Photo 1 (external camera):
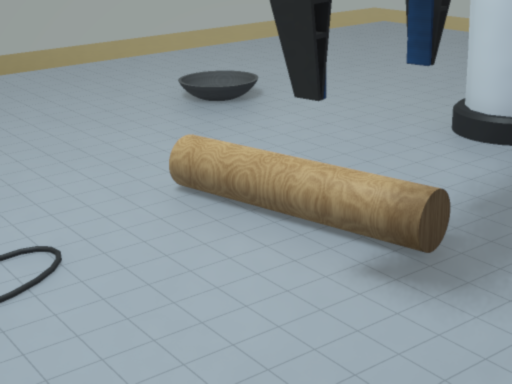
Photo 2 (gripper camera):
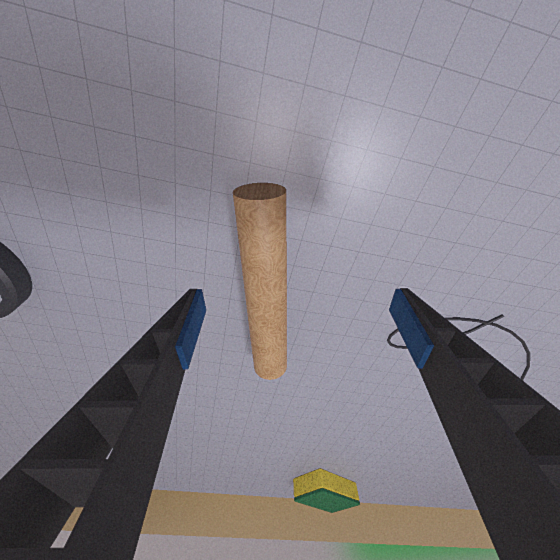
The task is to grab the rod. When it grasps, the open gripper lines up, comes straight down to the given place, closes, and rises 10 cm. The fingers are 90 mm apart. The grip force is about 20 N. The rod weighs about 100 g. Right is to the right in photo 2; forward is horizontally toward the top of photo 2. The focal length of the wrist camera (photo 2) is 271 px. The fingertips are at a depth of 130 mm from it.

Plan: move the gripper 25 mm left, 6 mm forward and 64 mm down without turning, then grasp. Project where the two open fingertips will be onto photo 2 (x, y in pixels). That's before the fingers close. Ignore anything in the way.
(186, 229) and (322, 229)

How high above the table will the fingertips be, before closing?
28 mm

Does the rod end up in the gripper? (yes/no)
no
